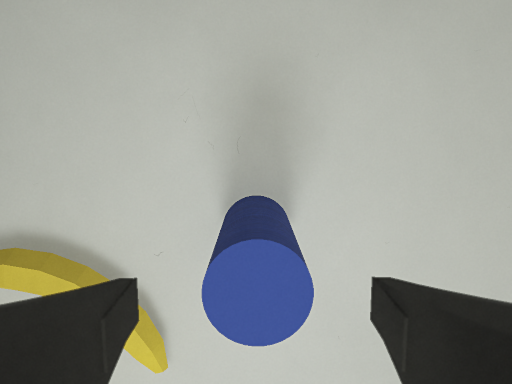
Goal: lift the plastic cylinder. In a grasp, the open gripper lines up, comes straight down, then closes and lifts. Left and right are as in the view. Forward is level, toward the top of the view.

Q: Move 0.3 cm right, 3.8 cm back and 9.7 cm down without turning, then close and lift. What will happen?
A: It's held firmly, and lifts cleanly.
